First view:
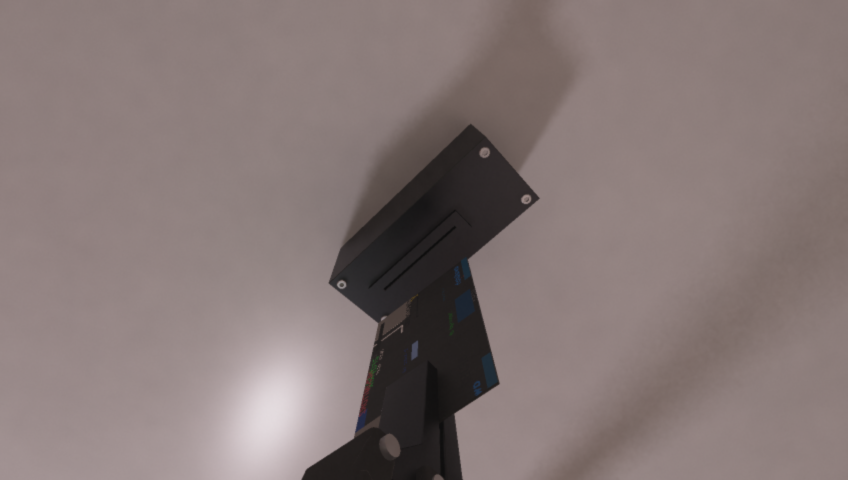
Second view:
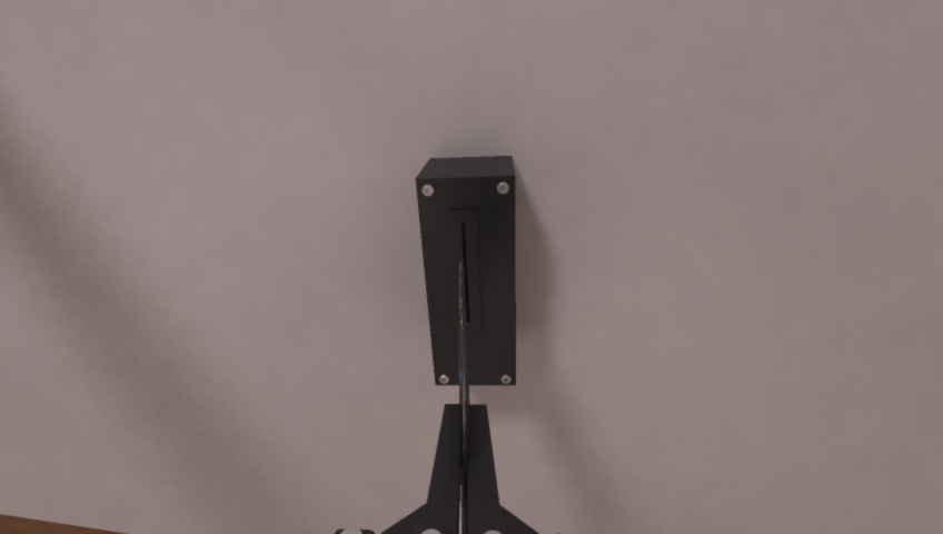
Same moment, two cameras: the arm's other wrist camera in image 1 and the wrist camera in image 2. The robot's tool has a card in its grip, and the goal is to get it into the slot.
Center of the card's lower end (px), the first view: (421, 291)
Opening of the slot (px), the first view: (418, 259)
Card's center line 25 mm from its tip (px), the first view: (420, 318)
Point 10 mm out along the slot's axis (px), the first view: (419, 267)
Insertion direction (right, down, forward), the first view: [-0.05, -0.40, 0.92]
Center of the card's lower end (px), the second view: (460, 310)
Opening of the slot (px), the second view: (465, 275)
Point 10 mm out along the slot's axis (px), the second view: (464, 284)
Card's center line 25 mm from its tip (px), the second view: (461, 345)
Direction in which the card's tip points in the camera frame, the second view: [-0.04, -0.42, 0.91]
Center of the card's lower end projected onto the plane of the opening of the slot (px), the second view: (465, 275)
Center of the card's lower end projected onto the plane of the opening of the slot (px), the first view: (419, 259)

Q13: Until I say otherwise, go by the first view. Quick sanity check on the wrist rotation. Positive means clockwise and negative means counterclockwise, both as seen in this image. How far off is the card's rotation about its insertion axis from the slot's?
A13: 4°

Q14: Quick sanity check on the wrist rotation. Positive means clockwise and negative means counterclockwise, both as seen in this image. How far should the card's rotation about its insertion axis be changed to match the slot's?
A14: -4°

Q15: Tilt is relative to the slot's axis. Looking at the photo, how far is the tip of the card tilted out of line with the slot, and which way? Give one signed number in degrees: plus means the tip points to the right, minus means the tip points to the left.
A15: 3°

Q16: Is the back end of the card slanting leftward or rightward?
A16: It slants leftward.

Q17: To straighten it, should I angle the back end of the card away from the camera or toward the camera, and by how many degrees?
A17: Away from the camera, 4 degrees
